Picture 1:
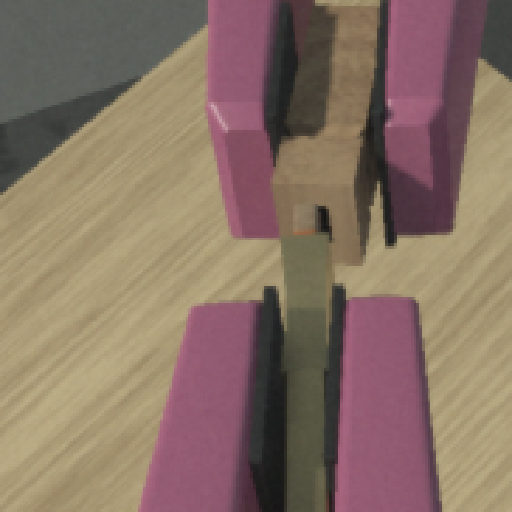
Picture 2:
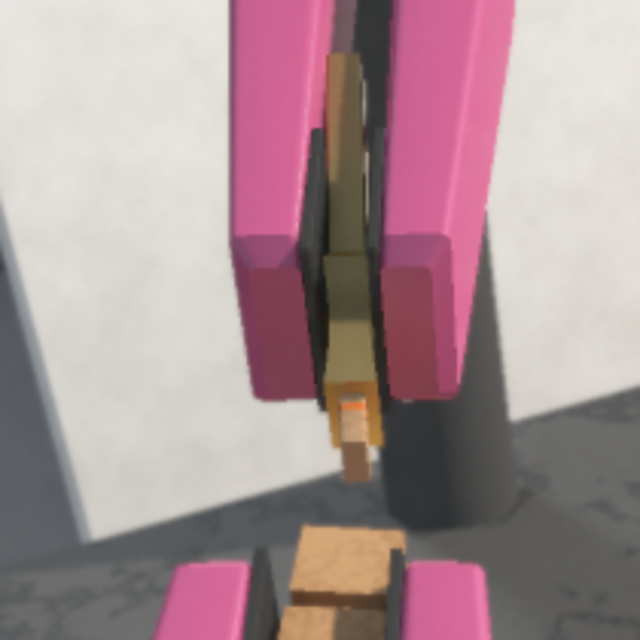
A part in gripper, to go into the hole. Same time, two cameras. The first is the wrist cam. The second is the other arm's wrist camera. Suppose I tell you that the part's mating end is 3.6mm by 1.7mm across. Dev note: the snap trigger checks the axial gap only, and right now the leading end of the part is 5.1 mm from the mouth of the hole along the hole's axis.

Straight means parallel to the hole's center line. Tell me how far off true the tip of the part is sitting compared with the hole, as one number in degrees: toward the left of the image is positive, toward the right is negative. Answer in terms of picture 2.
-8.6°

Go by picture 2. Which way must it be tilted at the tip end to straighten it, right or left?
left

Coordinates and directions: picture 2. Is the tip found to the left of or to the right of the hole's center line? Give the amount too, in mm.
Left, 1.6 mm

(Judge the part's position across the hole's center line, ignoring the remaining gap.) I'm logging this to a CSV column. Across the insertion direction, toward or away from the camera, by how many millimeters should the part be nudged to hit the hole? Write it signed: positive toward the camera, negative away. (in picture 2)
-4.7
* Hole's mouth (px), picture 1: x=318, y=225
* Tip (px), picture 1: x=308, y=221
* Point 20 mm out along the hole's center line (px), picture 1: x=278, y=420
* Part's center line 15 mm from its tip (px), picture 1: x=310, y=371
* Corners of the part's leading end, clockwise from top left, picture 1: x=293, y=203, x=317, y=201, x=322, y=239, x=299, y=241
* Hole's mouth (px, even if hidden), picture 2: x=358, y=575
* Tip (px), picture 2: x=355, y=462
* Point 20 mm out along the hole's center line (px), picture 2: x=397, y=375
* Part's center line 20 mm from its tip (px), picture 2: x=350, y=270
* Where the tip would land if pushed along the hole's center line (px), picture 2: x=343, y=517
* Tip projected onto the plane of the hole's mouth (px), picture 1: x=318, y=175

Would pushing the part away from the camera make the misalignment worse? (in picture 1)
No
